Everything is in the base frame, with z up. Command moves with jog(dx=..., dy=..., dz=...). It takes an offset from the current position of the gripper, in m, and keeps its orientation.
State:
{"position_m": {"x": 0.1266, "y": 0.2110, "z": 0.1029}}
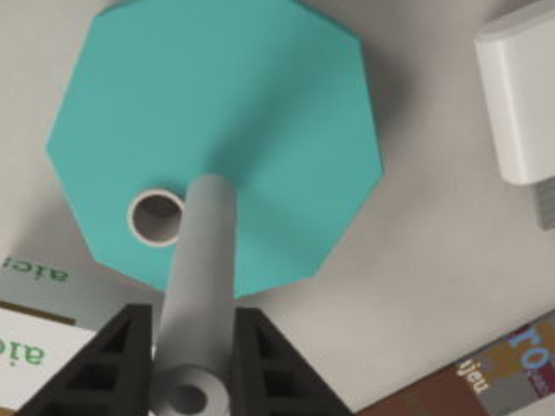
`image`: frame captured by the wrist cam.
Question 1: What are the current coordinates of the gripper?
{"x": 0.1266, "y": 0.2110, "z": 0.1029}
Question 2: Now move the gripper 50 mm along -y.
jog(dx=0.0000, dy=-0.0500, dz=0.0000)
